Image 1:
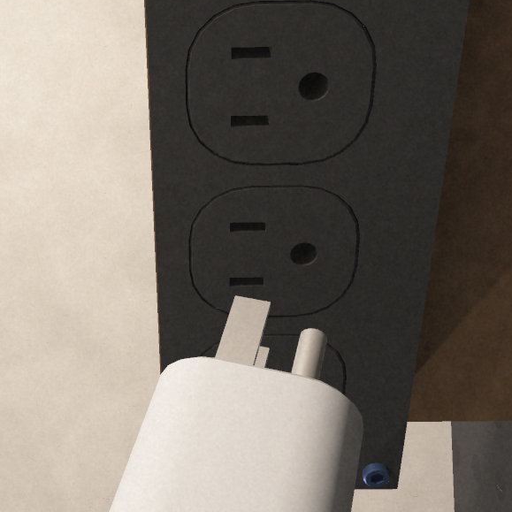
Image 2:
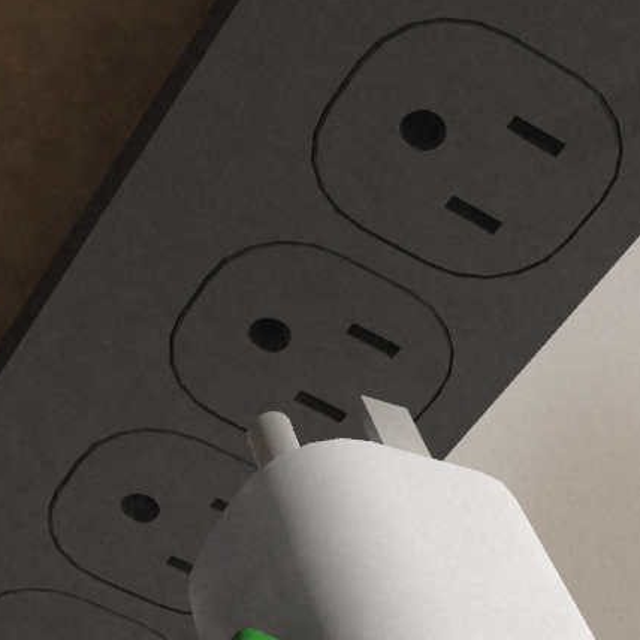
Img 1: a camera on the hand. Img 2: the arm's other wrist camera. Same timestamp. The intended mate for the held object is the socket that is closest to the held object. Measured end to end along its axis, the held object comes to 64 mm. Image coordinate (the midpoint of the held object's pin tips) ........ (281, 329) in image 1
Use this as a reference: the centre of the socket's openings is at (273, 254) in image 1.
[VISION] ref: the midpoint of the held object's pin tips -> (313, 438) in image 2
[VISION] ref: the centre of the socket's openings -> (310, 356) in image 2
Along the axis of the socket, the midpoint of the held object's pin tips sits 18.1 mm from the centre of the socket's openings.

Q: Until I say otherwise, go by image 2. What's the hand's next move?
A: Tilt the held object's rear end 20.1 deg left and 5.2 deg farther from the camera, pivoting on its tip. Move the held object 0.17 cm left and 0.36 cm farther from the camera. Then slide it straight in.
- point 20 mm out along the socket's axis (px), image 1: (283, 317)
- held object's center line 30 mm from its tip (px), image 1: (242, 478)
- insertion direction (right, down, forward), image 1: [0.01, -0.48, 0.88]
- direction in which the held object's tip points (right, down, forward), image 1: [0.28, -0.65, 0.71]
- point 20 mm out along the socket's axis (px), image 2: (292, 473)
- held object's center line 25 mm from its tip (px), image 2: (380, 603)
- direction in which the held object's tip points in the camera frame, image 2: [-0.34, -0.43, 0.83]
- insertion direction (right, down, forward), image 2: [0.01, -0.49, 0.87]
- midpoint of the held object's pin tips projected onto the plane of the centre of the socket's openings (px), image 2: (327, 335)
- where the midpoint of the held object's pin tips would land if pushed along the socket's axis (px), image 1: (272, 271)
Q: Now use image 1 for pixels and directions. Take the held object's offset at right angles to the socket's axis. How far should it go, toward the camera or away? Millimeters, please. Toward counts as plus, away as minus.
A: +3.9 mm
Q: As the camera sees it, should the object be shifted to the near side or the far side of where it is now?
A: the near side
